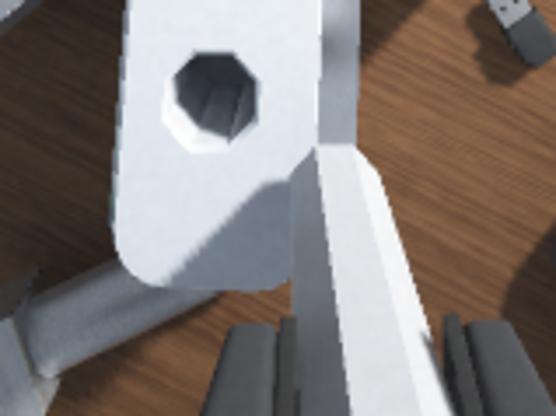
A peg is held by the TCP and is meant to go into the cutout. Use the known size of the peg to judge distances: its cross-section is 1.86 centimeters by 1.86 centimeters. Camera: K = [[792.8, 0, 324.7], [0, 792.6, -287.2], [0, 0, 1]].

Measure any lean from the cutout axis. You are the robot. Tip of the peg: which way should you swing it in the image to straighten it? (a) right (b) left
a
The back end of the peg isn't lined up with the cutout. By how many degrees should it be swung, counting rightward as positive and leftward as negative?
-2°
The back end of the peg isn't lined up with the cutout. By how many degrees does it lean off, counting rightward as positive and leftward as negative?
+2°
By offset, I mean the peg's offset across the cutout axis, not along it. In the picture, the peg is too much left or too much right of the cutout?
Too much right
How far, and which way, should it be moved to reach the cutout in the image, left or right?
28.7 mm left
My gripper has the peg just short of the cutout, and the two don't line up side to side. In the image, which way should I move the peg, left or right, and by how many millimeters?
Left, 28.7 mm
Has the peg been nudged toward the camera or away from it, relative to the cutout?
Away from it
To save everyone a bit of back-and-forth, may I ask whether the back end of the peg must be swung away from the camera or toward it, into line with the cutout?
Away
